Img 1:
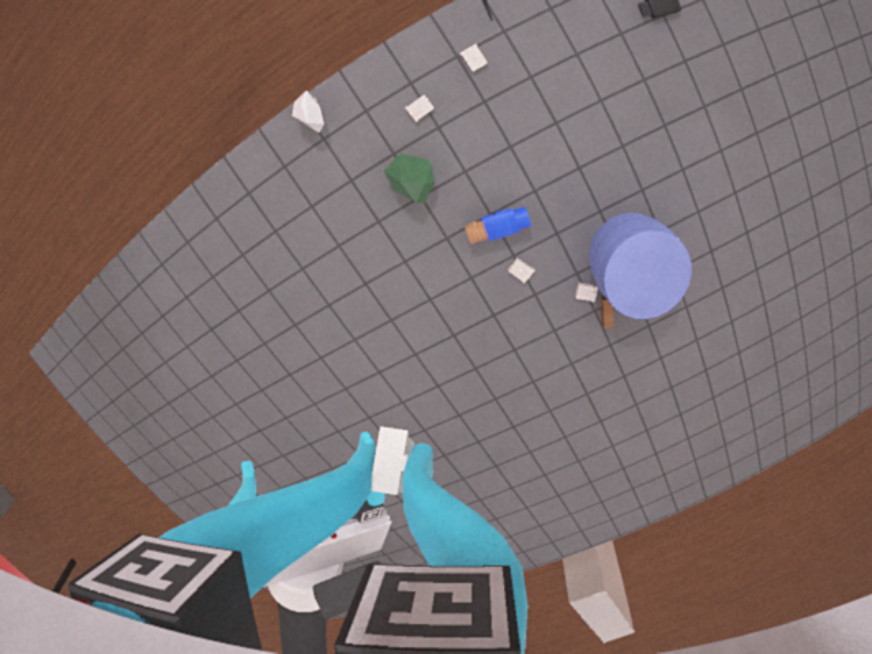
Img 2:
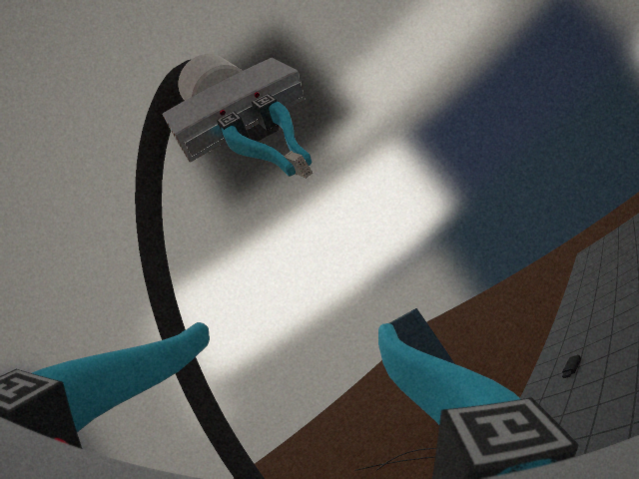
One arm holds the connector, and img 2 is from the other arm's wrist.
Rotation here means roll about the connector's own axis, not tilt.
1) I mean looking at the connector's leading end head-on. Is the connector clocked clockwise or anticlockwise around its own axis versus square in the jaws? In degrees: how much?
Anticlockwise, 8.2°
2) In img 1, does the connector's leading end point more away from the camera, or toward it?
Away
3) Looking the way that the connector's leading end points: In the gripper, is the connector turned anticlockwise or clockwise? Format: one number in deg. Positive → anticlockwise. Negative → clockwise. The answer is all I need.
-8.2
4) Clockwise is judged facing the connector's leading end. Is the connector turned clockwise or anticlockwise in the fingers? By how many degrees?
Anticlockwise, 8.2°
